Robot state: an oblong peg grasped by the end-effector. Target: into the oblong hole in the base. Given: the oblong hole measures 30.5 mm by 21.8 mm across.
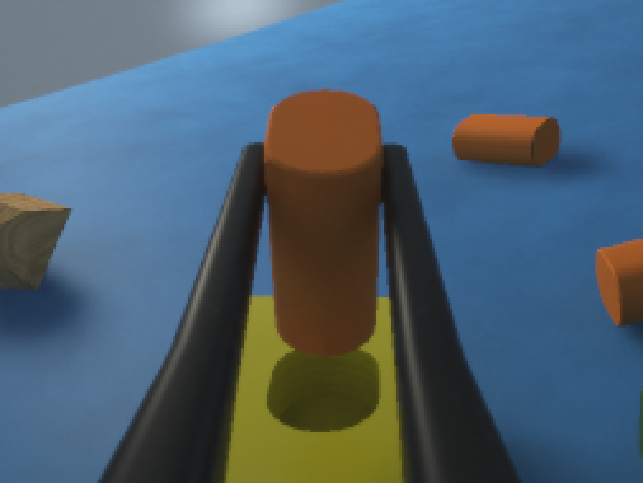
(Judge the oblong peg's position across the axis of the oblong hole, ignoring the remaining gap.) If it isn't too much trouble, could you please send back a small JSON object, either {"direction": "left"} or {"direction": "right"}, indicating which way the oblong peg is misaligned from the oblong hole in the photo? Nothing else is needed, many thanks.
{"direction": "right"}

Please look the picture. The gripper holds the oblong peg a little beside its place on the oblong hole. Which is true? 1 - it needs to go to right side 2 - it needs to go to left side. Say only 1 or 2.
2

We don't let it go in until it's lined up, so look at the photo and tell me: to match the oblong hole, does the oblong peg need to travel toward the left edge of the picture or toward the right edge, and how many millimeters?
Toward the left edge, 1 mm

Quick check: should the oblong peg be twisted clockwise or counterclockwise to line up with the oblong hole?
clockwise

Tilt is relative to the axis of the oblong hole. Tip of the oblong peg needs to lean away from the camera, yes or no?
No
